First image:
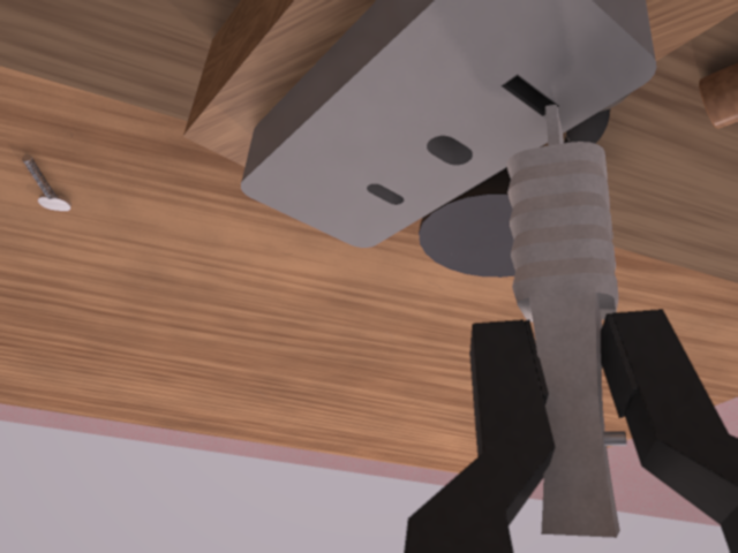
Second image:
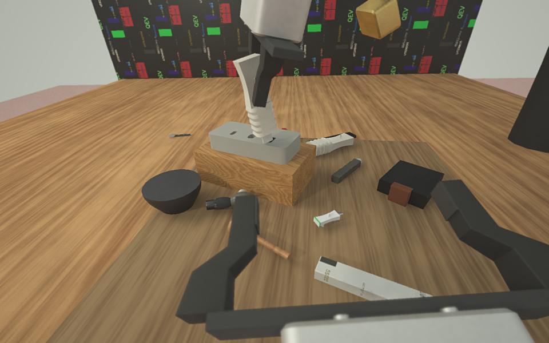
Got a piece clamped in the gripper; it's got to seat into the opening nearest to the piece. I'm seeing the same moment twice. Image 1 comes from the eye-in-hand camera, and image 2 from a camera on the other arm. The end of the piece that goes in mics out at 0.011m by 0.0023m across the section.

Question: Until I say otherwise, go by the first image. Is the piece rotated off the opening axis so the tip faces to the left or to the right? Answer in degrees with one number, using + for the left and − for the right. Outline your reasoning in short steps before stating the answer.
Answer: Tip at (554, 118)
50 mm back along its center line: (570, 347)
If it were straight, that would be at (566, 331)
The difference has a component of 4.3 px to the right
At about 5.66 px/mm, that's 4.3 / 5.66 = 0.8 mm
Its rear end leans asin(0.8 / 50) = 1° that way, so its tip points to the left
Answer: 1
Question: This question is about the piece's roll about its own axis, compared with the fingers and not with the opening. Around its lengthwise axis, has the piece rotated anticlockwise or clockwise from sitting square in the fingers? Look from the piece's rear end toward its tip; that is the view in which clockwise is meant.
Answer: Anticlockwise
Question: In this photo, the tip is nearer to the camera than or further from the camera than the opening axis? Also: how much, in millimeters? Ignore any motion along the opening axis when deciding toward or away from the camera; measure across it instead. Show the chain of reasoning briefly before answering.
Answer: The first image: tip at (554, 118), opening at (530, 96)
The second image: tip at (268, 141), opening at (271, 139)
Let g be the gap along the axis, d the offset away from the first image's camera, and s the offset to the right in the first image
s ≈ 4.6 mm
In the first image it looks 5.0 mm out along the axis: 0.72 g + 0.7 d - 0.02 s = 5.0
In the second image it looks -1.7 mm out along the axis: 0.91 g - 0.17 d - 0.37 s = -1.7
Solving: g = 1.1 mm, d = 6.1 mm
Answer: 6.1 mm further
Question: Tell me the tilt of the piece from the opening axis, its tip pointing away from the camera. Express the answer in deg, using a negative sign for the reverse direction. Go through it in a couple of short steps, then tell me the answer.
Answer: Tip at (554, 118)
50 mm back along its center line: (570, 347)
If it were straight, that would be at (566, 331)
The difference has a component of 21.8 px further from the camera
At about 2.19 px/mm, that's 21.8 / 2.19 = 10.0 mm
Its rear end leans asin(10.0 / 50) = 12° that way, so its tip points nearer to the camera
Answer: -12
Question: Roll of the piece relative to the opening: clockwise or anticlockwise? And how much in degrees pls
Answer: 32 degrees clockwise
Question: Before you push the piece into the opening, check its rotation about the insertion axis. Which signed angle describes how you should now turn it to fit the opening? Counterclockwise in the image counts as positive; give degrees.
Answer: +32°
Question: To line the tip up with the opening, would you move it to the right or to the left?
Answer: Left
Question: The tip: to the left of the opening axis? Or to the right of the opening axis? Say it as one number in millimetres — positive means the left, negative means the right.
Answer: -4.6
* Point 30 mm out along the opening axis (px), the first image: (534, 214)
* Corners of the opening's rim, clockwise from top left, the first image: (504, 85), (517, 76), (555, 106), (543, 114)
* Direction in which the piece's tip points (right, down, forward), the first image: [0.02, -0.95, 0.31]
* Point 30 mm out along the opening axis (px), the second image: (270, 112)
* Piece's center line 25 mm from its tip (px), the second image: (262, 119)
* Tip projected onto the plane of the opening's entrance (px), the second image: (268, 142)
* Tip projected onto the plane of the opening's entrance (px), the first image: (553, 114)
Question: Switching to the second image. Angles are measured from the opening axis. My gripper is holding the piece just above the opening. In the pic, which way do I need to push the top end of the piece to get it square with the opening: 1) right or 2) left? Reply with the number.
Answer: 1
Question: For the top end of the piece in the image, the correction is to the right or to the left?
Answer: right
